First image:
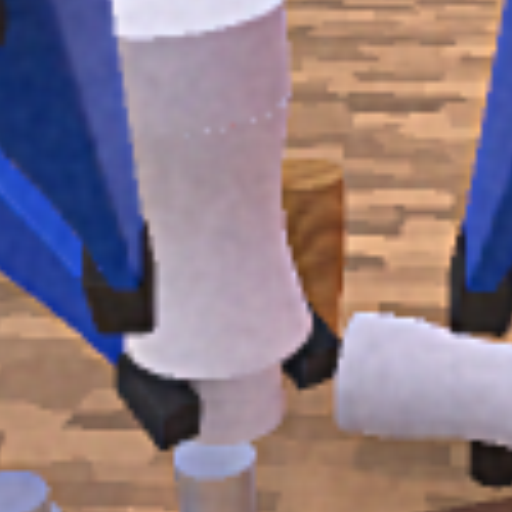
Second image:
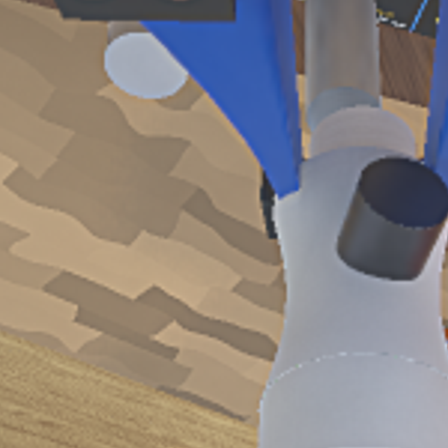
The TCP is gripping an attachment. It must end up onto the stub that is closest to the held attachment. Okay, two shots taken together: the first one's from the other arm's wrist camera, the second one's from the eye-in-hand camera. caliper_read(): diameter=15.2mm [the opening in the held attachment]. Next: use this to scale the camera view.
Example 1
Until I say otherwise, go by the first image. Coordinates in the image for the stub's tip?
(213, 455)
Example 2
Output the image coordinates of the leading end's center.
(228, 414)
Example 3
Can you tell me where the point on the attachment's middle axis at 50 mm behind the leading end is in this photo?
(195, 141)
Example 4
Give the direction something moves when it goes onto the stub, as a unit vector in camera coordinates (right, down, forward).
[0.02, 0.78, 0.63]
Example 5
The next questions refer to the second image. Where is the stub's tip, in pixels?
(344, 117)
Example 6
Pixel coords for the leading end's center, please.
(362, 147)
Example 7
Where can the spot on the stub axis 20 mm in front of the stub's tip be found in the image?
(347, 197)
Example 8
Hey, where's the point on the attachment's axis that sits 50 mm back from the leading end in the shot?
(363, 373)
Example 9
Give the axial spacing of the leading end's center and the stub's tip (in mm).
7.3 mm
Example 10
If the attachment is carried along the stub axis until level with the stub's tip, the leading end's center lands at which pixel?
(361, 119)
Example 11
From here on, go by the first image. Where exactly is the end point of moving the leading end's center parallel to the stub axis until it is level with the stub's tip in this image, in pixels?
(231, 450)
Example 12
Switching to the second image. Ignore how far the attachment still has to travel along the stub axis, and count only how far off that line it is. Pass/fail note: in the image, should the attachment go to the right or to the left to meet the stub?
To the left
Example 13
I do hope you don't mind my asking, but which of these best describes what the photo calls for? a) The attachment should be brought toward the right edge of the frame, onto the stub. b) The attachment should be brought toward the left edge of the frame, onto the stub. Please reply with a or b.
b
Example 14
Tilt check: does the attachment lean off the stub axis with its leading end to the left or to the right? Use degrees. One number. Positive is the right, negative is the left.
1.8
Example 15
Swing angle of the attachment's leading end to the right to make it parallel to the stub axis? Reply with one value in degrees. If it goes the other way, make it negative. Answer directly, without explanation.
-1.8
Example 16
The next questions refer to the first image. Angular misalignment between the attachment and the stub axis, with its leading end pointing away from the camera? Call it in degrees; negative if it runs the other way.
-0.4
